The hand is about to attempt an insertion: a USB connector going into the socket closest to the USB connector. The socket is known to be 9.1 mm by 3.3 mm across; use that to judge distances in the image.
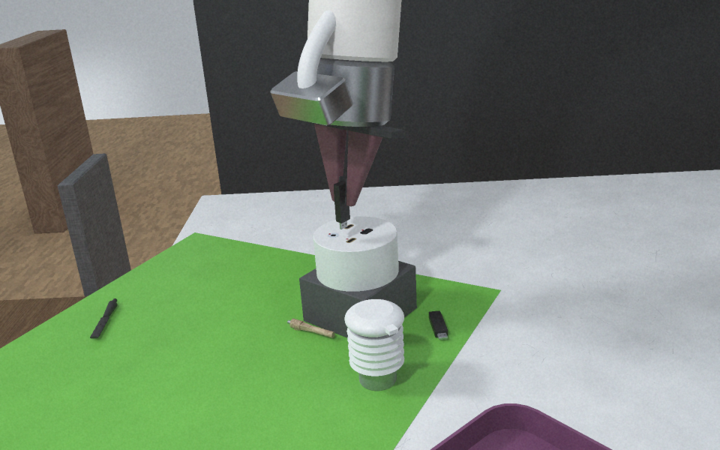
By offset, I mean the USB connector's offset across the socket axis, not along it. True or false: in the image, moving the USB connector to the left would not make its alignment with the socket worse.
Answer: False

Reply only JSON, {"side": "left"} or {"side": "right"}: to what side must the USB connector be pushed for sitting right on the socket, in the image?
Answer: {"side": "right"}

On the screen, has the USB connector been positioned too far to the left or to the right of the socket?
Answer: It has been positioned too far to the left.
